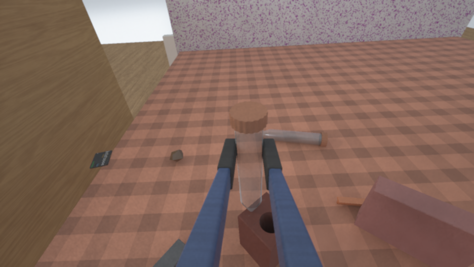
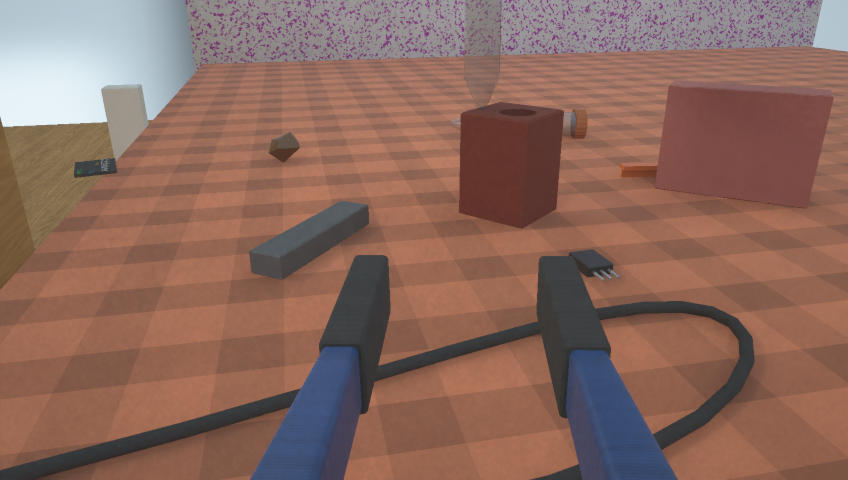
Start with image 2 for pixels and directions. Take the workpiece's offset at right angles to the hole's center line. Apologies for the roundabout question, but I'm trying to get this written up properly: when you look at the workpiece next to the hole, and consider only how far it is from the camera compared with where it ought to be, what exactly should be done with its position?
Move it closer to the camera
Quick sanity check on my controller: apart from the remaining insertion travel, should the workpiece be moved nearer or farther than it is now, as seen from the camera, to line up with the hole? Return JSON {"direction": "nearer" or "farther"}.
{"direction": "nearer"}
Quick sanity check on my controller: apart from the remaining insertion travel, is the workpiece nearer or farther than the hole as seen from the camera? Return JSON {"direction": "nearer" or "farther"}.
{"direction": "farther"}
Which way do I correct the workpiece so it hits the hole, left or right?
right
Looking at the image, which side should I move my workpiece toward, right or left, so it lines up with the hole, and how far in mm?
Right, 18 mm
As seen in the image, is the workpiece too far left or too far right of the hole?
Too far left
